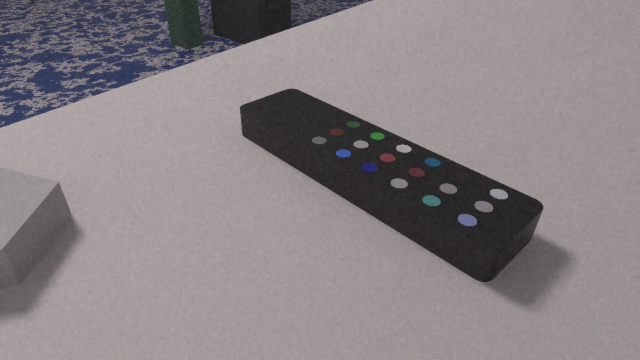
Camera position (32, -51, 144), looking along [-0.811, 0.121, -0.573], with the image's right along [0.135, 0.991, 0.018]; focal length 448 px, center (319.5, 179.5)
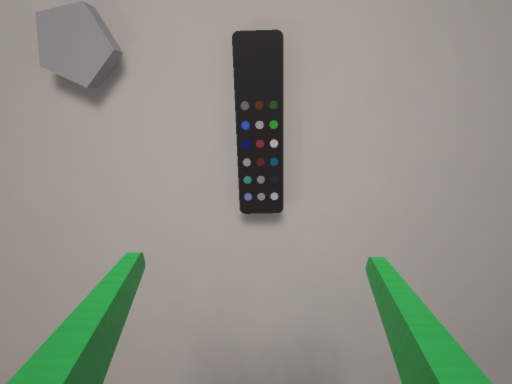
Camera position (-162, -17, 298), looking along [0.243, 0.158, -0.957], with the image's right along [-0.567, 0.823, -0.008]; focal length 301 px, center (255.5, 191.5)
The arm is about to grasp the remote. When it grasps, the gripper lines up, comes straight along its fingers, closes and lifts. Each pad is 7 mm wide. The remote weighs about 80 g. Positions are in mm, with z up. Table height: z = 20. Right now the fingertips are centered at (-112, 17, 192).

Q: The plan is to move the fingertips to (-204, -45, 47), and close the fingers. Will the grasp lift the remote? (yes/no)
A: no

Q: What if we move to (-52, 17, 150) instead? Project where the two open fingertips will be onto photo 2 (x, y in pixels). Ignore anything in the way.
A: (121, 297) and (273, 300)

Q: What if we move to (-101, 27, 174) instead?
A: (167, 267) and (355, 271)
